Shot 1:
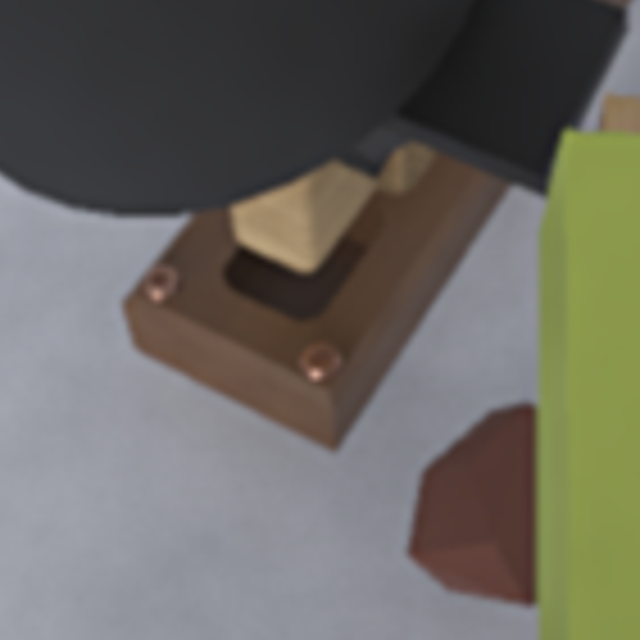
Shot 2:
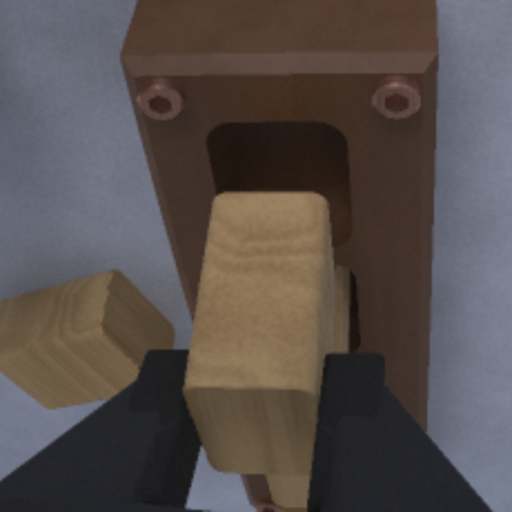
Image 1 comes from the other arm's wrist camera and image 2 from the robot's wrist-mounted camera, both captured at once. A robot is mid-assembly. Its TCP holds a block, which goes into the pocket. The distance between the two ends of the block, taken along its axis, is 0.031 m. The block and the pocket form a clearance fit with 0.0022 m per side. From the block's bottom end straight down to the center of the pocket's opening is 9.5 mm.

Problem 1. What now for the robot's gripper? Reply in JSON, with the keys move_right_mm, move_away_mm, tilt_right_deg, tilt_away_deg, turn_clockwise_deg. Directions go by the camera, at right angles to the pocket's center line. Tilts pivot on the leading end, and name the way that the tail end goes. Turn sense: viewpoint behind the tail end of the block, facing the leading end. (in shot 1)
{"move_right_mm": -1.0, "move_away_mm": -1.2, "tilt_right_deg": 0, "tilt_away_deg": 0, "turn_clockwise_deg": 0}
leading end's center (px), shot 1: [306, 207]
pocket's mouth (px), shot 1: [304, 247]
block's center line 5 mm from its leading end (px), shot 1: [305, 189]
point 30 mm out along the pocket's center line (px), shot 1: [294, 134]
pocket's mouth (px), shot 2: [282, 189]
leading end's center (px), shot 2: [277, 246]
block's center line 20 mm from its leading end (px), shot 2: [265, 364]
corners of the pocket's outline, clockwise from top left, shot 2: [201, 122], [346, 121], [354, 248], [227, 247]
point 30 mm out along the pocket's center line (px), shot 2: [264, 361]
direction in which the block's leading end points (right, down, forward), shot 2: [0.00, -0.74, 0.67]
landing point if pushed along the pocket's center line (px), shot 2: [282, 196]
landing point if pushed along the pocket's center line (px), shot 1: [309, 241]
